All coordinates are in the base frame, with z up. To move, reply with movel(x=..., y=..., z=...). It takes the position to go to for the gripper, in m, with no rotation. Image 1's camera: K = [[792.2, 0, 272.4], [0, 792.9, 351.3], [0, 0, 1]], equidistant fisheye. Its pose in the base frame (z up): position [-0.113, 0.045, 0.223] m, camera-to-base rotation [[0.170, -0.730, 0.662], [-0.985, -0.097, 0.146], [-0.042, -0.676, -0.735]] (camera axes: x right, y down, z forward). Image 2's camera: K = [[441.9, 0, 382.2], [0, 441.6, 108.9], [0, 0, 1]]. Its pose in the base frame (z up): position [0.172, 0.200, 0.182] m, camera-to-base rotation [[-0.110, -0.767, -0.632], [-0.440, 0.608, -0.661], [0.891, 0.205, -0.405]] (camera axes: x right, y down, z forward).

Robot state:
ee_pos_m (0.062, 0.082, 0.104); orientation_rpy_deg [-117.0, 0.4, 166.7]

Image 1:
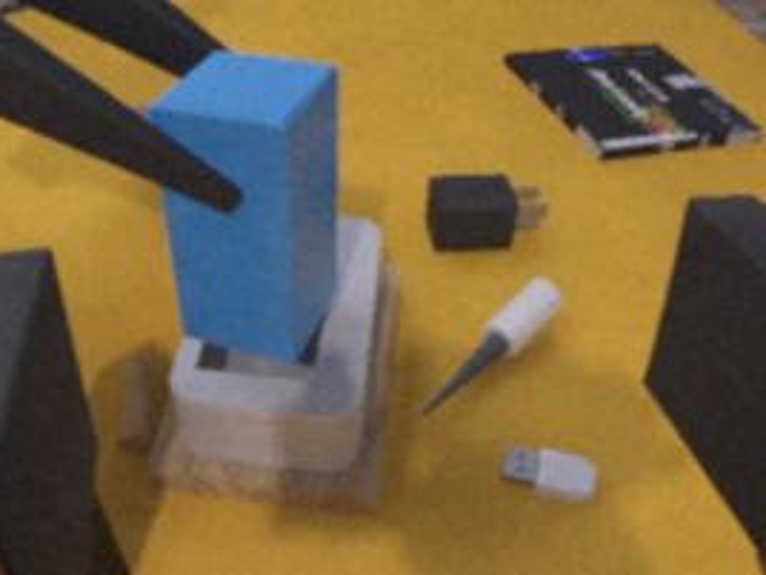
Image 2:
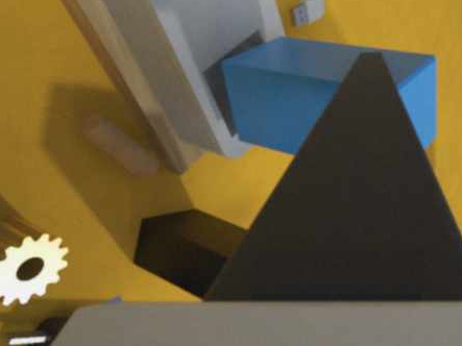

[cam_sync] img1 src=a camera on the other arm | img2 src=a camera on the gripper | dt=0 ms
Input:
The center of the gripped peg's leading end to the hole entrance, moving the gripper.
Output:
movel(x=0.062, y=0.082, z=0.096)
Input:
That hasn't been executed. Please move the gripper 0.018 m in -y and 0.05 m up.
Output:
movel(x=0.062, y=0.064, z=0.154)
